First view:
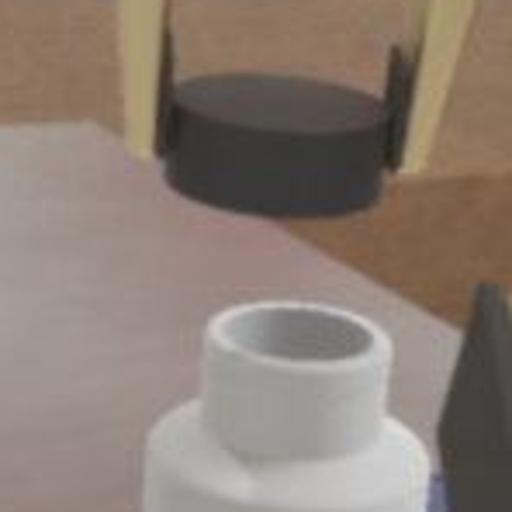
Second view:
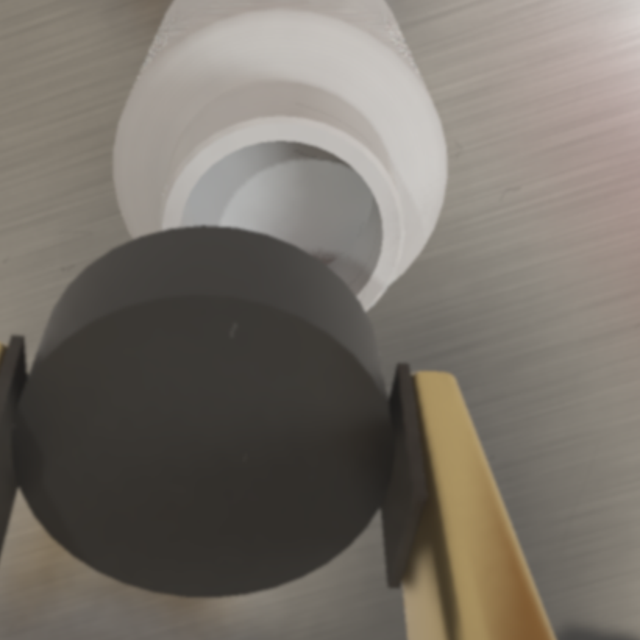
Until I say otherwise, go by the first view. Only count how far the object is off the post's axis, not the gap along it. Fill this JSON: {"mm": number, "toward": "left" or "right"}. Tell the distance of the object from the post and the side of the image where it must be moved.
{"mm": 7, "toward": "right"}

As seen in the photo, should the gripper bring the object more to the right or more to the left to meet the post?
It should bring it more to the right.

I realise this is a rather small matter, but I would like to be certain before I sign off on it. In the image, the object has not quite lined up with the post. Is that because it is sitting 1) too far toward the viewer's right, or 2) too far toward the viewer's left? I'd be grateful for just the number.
2

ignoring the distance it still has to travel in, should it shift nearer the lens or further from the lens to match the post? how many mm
further from the lens, 6 mm

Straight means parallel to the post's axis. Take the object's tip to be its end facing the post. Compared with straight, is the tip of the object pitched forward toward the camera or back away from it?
The tip is pitched back away from the camera.

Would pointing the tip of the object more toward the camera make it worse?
No
